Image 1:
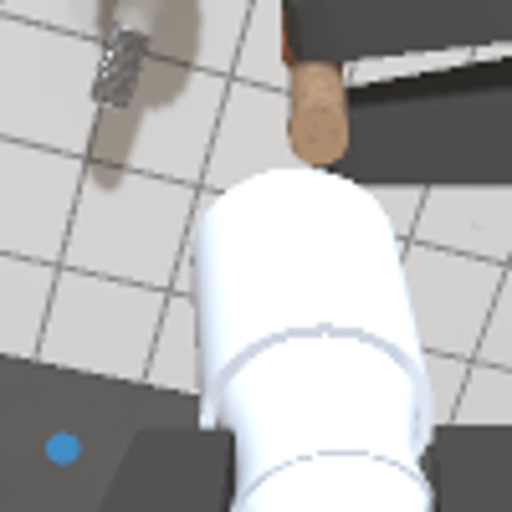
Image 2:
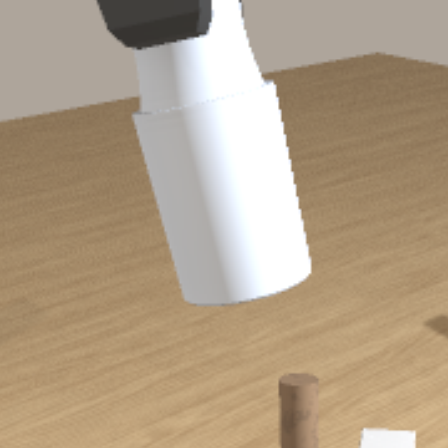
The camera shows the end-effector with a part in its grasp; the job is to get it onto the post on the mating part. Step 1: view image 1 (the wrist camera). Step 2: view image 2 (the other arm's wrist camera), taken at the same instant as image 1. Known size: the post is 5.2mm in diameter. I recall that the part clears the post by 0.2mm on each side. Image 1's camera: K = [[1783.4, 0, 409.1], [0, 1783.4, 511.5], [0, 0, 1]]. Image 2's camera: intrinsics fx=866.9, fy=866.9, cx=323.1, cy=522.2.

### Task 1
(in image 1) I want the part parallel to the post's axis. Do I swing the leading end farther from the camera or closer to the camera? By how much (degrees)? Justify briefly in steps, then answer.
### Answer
Leading end at (294, 259)
30 mm back along its center line: (328, 489)
If it were straight, that would be at (294, 420)
The difference has a component of 73.7 px farther from the camera
At about 13.14 px/mm, that's 73.7 / 13.14 = 5.6 mm
Its rear end leans asin(5.6 / 30) = 11° that way, so its leading end points closer to the camera
Answer: farther, 11°

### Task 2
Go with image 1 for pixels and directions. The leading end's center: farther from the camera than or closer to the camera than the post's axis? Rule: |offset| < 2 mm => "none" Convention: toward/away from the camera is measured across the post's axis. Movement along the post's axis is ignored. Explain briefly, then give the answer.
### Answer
Image 1: leading end at (294, 259), post at (318, 136)
Image 2: leading end at (247, 284), post at (298, 379)
Let g be the gap along the axis, d the offset away from image 1's camera, and s the offset to the right in image 1
s ≈ -2.2 mm
In image 1 it looks 9.8 mm out along the axis: 0.29 g + 0.96 d + 0.02 s = 9.8
In image 2 it looks 12.2 mm out along the axis: 0.95 g + 0.04 d - 0.31 s = 12.2
Solving: g = 11.8 mm, d = 6.7 mm
Answer: farther

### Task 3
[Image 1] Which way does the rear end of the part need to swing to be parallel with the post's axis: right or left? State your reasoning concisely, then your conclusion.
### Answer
Leading end at (294, 259)
30 mm back along its center line: (328, 489)
If it were straight, that would be at (294, 420)
The difference has a component of 31.7 px right
At about 14.77 px/mm, that's 31.7 / 14.77 = 2.1 mm
Its rear end leans asin(2.1 / 30) = 4° that way, so its leading end points left
Answer: left
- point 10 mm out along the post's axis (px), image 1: (319, 173)
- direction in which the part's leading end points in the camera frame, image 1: [-0.13, -0.63, 0.76]
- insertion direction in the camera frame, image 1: [-0.06, -0.48, 0.87]
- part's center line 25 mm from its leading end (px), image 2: (196, 70)
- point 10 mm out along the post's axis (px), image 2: (297, 303)
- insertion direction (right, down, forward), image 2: [0.00, 0.88, 0.47]
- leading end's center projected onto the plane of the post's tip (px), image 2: (251, 372)
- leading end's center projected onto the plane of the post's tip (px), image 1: (294, 211)

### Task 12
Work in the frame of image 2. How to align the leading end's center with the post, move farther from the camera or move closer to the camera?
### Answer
closer

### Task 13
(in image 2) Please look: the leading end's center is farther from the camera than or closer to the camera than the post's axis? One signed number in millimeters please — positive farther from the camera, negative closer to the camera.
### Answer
3.2
